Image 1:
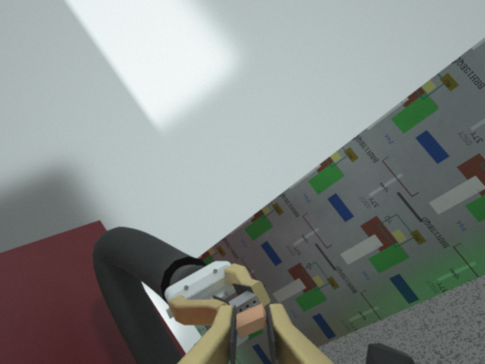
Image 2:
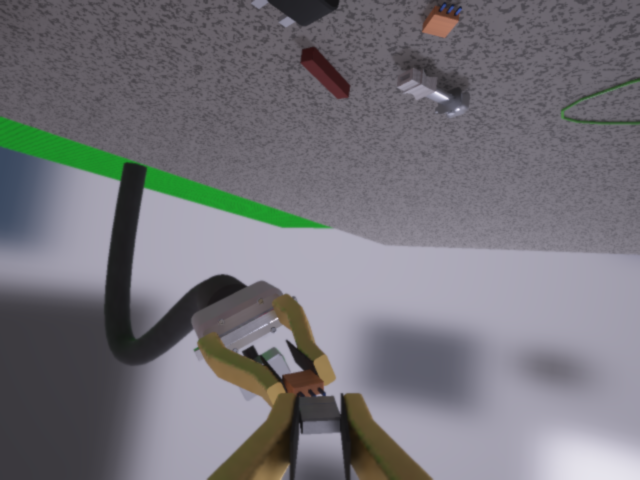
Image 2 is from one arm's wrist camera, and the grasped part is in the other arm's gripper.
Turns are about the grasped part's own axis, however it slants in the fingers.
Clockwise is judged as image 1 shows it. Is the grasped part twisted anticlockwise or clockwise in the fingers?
anticlockwise
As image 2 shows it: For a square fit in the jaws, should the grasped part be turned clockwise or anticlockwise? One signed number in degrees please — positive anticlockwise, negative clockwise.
22
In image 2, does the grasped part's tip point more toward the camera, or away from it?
toward
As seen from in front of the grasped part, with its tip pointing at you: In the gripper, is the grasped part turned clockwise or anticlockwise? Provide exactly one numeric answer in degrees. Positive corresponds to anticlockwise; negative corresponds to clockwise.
-22
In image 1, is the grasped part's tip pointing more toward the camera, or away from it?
away
